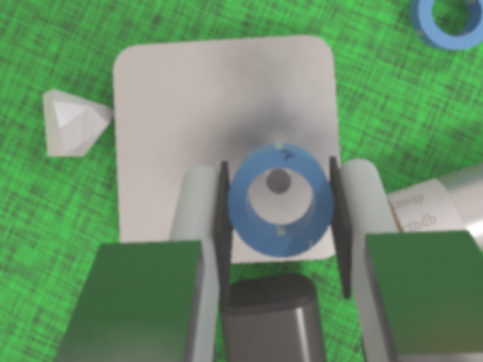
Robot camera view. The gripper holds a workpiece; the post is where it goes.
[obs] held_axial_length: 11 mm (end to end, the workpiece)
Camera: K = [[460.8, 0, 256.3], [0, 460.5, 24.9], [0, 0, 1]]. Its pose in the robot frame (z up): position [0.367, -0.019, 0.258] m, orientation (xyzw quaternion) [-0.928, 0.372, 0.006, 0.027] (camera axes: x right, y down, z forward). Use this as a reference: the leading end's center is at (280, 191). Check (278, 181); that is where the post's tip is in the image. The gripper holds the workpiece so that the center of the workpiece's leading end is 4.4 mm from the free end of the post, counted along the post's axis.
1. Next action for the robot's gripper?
Swing the workpiece's rear end 2.0° to the far side, pivoting on its leading end. Then push it straight on.
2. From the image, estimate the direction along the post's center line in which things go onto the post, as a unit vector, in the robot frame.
[0.00, 0.00, -1.00]
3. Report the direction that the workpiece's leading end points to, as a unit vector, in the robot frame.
[-0.01, -0.04, -1.00]
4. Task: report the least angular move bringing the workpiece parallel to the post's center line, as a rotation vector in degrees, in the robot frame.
[2, -1, 0]
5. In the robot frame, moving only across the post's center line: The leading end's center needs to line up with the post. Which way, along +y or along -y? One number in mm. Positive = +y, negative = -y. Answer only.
1
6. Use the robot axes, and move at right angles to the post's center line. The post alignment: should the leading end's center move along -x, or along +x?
+x
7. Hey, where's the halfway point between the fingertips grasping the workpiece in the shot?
(279, 190)
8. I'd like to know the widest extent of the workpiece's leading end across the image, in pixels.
99
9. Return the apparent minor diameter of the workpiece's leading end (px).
96
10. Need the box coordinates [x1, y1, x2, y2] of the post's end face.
[266, 168, 291, 194]
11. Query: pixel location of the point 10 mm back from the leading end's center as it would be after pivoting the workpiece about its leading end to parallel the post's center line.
(280, 203)
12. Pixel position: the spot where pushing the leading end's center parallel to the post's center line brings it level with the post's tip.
(279, 186)
